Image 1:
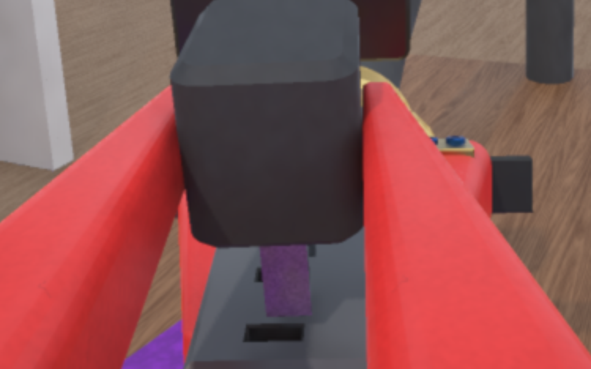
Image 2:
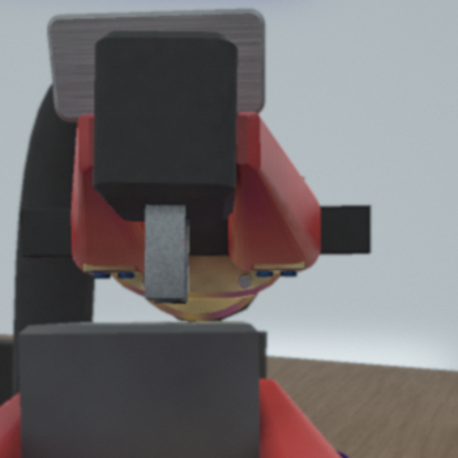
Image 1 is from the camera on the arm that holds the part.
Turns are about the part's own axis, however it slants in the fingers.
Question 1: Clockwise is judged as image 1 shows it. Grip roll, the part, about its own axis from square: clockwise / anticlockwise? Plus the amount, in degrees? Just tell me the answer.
0°
